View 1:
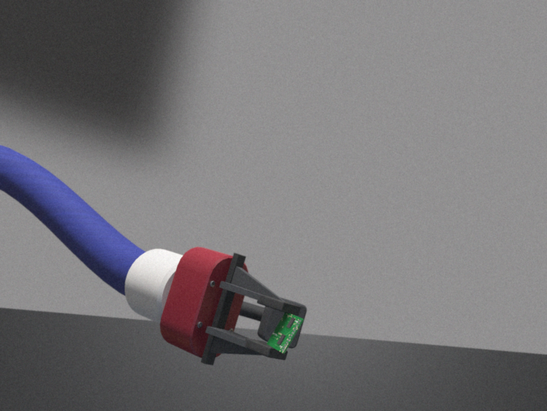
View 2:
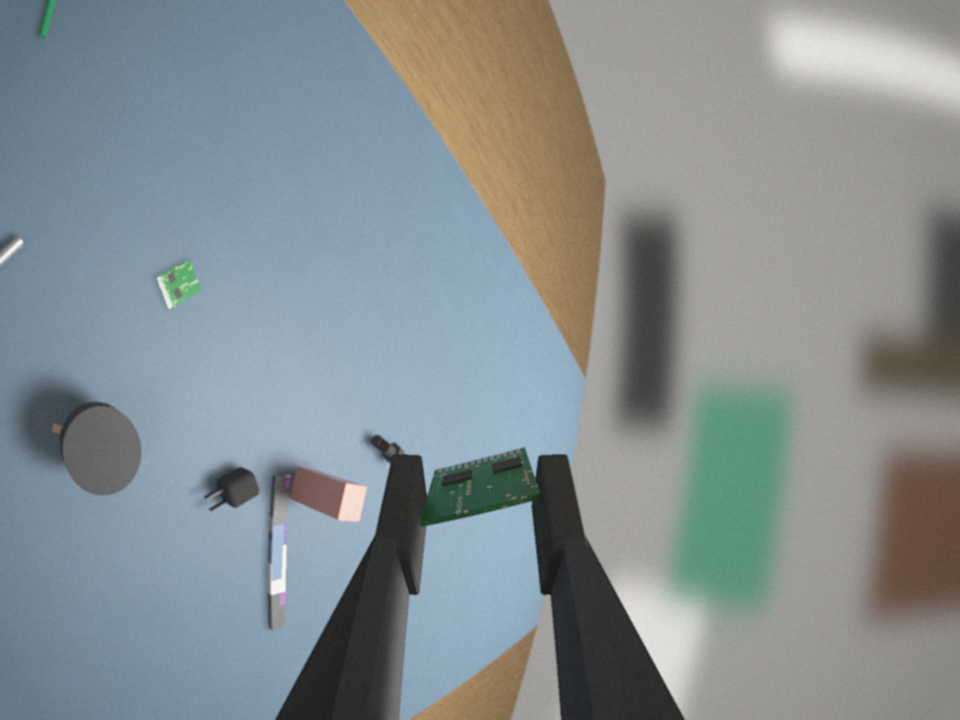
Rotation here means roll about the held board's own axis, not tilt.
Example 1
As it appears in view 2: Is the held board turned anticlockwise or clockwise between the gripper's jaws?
Anticlockwise
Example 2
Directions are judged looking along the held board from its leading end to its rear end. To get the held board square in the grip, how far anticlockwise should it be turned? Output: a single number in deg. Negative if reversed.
15.2
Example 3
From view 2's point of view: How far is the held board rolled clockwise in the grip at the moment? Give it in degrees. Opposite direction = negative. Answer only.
-15.2
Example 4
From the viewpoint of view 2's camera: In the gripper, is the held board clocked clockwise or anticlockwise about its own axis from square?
Anticlockwise
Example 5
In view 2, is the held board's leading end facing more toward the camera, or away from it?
Away
